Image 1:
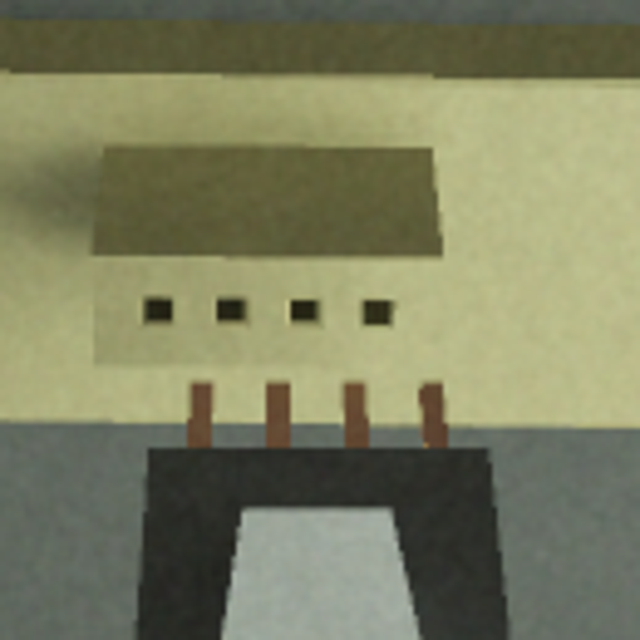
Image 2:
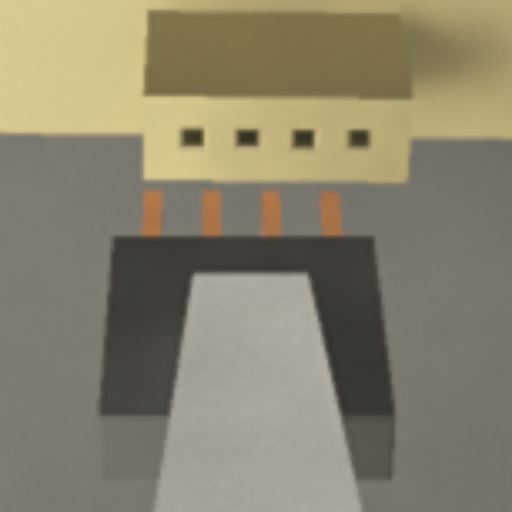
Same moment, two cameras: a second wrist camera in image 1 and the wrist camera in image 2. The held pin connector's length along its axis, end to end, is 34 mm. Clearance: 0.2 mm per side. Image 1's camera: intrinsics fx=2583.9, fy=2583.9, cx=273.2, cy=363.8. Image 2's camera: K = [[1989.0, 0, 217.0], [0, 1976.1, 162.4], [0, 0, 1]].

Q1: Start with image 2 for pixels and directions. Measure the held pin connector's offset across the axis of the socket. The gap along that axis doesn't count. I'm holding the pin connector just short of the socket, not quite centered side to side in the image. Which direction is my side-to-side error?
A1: Leftward.
